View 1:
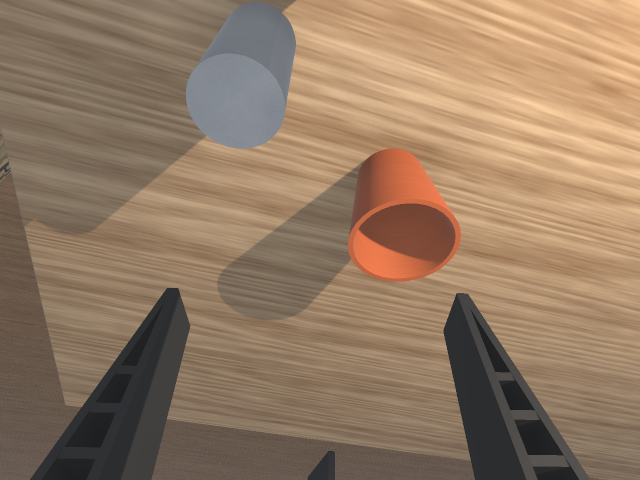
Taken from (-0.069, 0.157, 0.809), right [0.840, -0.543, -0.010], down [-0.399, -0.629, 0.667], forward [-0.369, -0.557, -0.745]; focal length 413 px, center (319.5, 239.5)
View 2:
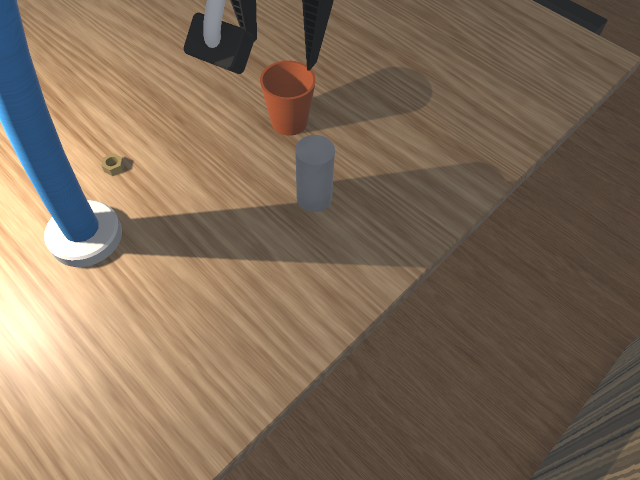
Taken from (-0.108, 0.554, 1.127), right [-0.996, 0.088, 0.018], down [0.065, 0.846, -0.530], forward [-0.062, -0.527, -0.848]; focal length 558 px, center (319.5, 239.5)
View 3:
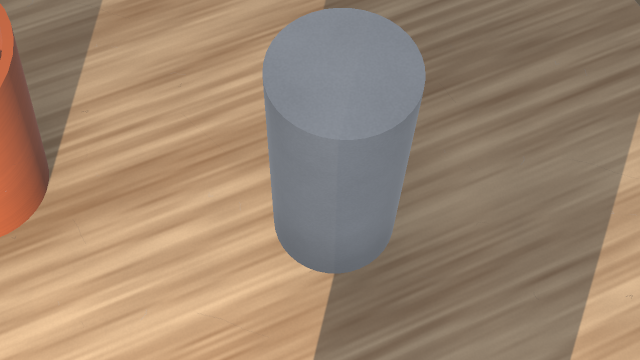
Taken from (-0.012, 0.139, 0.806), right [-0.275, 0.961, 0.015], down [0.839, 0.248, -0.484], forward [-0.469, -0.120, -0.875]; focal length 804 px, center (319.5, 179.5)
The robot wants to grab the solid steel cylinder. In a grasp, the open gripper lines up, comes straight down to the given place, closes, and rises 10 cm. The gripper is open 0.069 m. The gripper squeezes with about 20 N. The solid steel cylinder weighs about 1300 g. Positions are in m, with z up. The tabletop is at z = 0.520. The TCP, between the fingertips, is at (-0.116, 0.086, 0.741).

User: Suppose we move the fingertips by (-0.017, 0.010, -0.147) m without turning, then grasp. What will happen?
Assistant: A finger hits the solid steel cylinder on the way in.

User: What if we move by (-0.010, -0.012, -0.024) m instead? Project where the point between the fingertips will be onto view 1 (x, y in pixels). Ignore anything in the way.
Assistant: (313, 281)

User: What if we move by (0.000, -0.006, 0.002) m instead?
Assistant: (328, 329)

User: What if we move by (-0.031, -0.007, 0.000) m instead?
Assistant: (241, 357)

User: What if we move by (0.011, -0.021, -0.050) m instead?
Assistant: (375, 223)

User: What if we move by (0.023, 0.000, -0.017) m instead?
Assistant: (388, 232)

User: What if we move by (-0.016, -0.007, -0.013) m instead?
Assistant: (286, 307)

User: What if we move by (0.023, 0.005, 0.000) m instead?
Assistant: (387, 266)

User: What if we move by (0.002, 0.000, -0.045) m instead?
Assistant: (323, 202)
